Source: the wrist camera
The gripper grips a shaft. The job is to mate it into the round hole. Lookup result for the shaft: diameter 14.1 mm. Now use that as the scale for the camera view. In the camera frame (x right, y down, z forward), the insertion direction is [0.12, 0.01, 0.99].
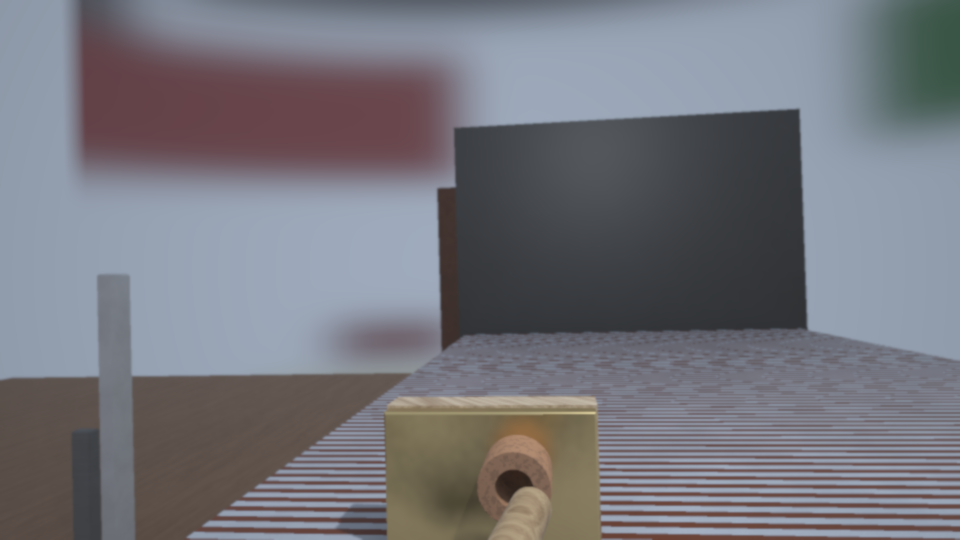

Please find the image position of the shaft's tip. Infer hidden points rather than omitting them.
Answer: x=530, y=508
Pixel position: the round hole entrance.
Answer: x=514, y=488
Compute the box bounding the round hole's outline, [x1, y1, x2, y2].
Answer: [494, 469, 533, 508]
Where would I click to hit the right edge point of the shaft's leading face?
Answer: x=551, y=513
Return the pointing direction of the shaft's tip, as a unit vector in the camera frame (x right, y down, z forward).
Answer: [0.25, 0.01, 0.97]
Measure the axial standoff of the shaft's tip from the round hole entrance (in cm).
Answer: 2.0
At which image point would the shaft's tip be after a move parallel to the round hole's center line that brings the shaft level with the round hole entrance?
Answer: x=533, y=487
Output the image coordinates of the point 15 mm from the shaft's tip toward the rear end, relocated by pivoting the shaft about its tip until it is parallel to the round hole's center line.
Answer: x=528, y=526
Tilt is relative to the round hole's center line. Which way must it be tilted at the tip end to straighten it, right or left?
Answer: left
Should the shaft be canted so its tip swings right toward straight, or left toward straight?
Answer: Left
